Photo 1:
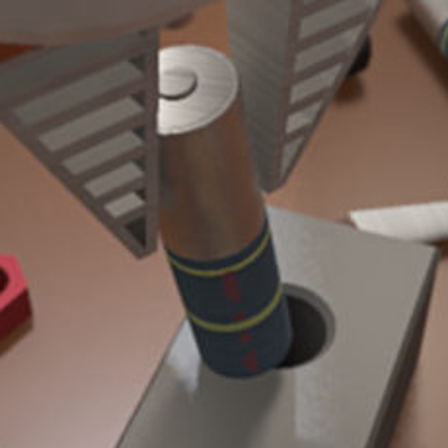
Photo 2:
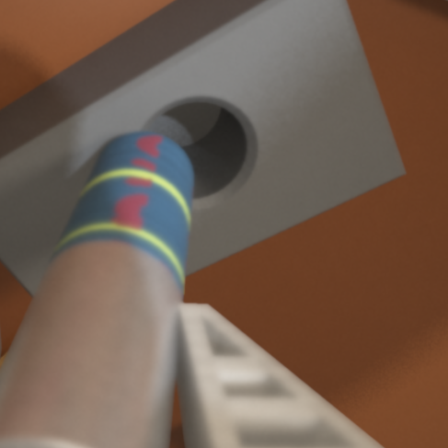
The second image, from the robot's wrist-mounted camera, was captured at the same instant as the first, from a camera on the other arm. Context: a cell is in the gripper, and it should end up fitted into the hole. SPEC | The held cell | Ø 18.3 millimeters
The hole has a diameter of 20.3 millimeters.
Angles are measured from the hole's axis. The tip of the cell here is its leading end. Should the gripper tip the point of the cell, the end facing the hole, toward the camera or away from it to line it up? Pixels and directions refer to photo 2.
Toward the camera
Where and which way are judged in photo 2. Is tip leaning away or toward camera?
away
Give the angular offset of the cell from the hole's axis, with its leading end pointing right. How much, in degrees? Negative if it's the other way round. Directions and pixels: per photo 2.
+10
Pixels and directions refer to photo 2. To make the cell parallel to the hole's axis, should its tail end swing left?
no
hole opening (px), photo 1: [276, 324]
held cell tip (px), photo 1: [244, 339]
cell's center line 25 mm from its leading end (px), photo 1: [222, 258]
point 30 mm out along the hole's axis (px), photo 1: [282, 213]
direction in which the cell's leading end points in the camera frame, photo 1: [0.17, 0.57, 0.80]
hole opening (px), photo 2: [194, 156]
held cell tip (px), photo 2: [143, 177]
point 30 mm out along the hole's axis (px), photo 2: [226, 247]
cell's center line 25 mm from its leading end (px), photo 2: [123, 252]
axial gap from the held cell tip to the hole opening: 4 mm
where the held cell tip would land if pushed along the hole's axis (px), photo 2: [141, 166]
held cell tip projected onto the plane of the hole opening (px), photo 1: [244, 354]
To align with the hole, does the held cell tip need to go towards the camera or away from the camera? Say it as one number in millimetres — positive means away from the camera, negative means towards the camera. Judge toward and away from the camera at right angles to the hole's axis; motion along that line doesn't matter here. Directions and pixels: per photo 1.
+8
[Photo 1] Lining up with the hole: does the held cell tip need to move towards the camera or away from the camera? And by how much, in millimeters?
8 mm away
